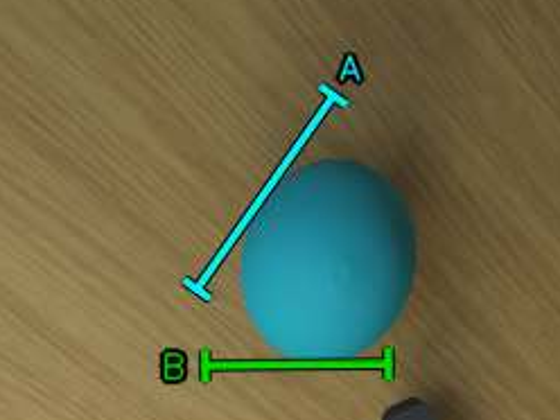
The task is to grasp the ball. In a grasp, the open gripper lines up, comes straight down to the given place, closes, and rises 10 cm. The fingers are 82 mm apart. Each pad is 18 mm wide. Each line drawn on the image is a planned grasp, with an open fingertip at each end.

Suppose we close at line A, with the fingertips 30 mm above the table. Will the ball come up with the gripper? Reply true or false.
false
